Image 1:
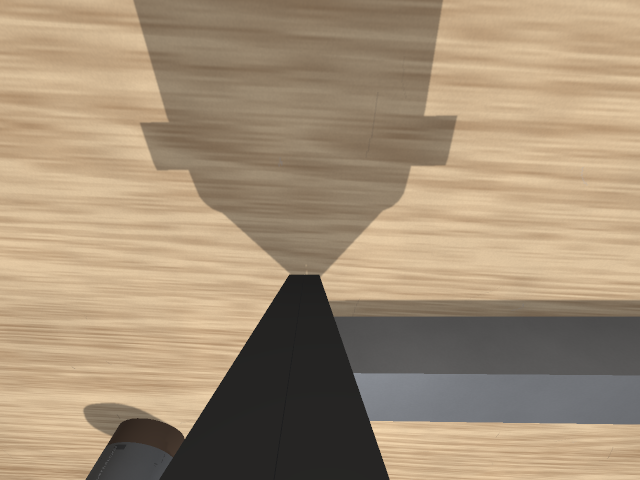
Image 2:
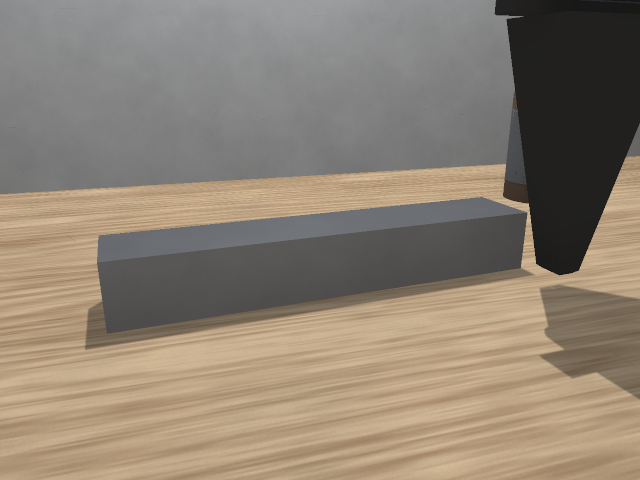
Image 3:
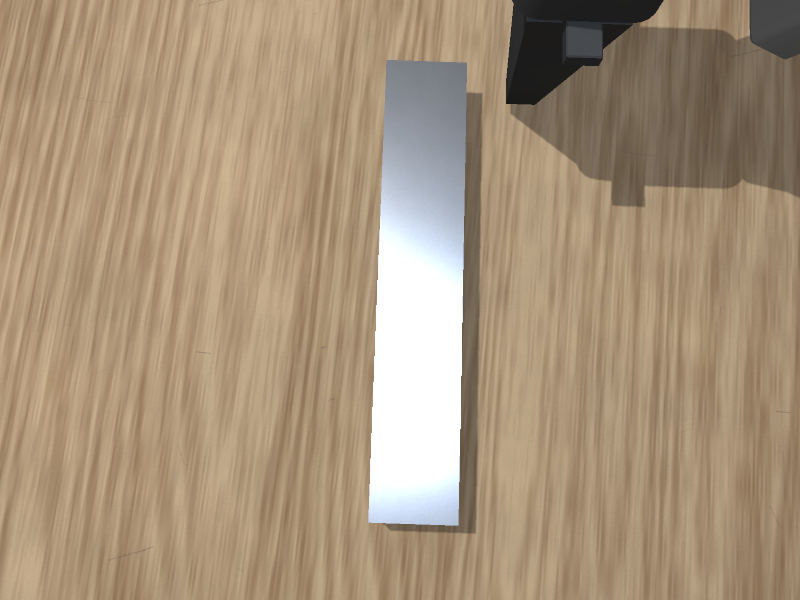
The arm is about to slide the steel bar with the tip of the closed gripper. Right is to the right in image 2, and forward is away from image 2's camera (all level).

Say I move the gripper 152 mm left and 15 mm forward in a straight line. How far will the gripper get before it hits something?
About 45 mm
